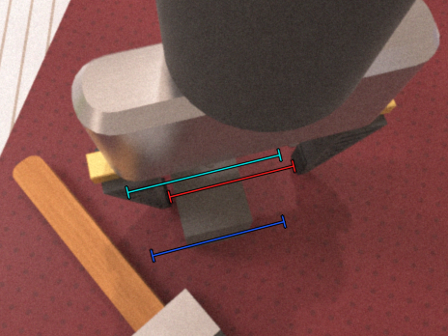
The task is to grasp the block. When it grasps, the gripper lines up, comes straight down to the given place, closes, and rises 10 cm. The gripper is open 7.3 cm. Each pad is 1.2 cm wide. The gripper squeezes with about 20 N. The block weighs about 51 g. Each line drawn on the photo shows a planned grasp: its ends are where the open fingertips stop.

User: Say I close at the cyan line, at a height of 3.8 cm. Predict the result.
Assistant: The fingers miss it, and close on air.
